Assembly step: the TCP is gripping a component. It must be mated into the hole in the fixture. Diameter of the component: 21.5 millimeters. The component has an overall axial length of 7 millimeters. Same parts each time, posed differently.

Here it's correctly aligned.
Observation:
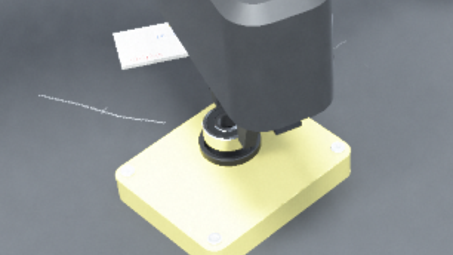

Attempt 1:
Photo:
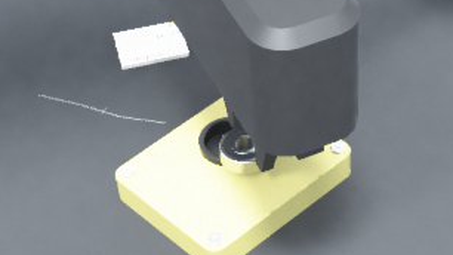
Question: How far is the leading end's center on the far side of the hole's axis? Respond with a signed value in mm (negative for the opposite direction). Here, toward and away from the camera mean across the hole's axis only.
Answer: -11.9
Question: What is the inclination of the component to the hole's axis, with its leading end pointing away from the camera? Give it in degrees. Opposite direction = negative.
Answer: -0.5
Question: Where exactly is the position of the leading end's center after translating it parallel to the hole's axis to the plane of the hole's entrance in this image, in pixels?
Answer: (245, 156)

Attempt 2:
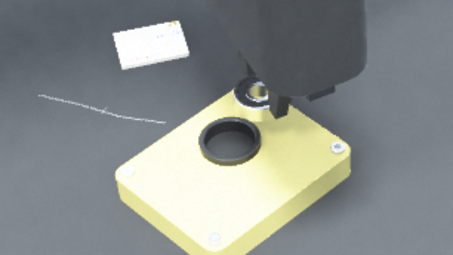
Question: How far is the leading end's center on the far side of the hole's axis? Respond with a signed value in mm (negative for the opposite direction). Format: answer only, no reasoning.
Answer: 5.8
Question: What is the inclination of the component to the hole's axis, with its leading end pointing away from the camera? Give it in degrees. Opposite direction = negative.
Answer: 0.0
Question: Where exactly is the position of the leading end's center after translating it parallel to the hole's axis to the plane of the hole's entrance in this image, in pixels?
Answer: (260, 125)

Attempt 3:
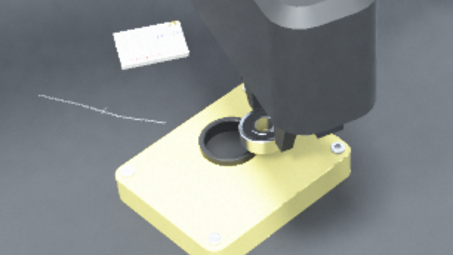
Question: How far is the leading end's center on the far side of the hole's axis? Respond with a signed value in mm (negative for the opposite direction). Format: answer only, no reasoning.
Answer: -4.2
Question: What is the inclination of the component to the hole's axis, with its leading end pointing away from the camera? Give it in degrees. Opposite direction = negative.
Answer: -1.8
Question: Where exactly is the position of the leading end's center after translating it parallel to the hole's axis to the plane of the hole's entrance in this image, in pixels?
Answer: (266, 141)

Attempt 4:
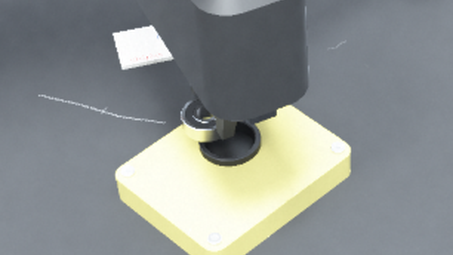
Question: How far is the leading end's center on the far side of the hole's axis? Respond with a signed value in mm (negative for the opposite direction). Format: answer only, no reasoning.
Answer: 7.0
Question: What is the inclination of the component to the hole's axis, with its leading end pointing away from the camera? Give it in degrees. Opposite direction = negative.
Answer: -0.2
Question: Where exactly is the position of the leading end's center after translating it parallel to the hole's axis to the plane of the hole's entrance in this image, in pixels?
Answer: (208, 128)

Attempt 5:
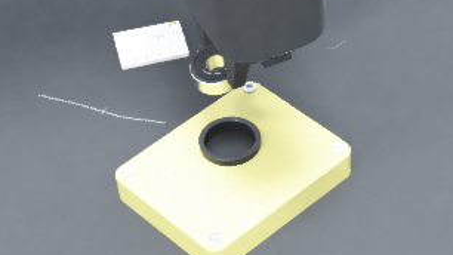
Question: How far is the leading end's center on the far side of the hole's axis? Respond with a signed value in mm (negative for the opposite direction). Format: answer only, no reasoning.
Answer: 4.9
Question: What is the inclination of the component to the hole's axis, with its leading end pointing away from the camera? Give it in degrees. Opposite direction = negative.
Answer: 6.0
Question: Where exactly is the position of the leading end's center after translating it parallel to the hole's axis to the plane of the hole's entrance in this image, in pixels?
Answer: (224, 130)

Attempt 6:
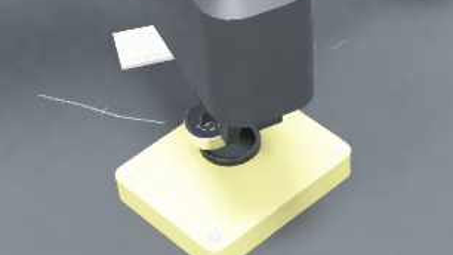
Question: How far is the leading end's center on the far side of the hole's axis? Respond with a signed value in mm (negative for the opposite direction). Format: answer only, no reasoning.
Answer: -2.6
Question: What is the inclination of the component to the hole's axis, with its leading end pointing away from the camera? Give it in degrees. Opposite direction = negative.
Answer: 6.0
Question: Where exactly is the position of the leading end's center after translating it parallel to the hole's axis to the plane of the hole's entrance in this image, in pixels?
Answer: (214, 143)

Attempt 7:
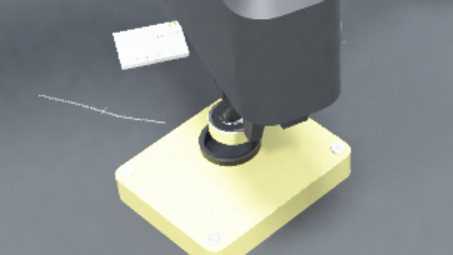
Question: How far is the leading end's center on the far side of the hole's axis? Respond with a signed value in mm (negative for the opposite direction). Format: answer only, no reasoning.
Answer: -0.4
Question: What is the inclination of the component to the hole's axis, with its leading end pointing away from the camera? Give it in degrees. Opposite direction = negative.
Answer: -0.4
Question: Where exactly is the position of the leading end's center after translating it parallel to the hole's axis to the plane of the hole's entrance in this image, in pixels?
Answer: (235, 137)
